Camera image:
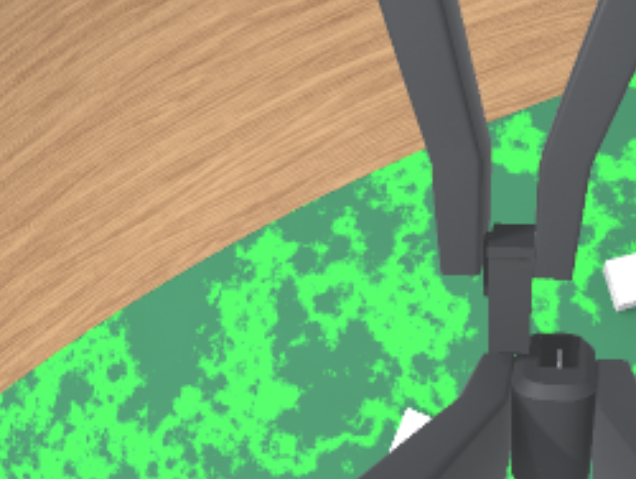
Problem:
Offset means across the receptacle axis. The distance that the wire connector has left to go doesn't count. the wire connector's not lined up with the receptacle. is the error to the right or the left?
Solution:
to the left

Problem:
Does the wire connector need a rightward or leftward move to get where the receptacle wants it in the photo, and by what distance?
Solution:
Rightward, 10.8 mm
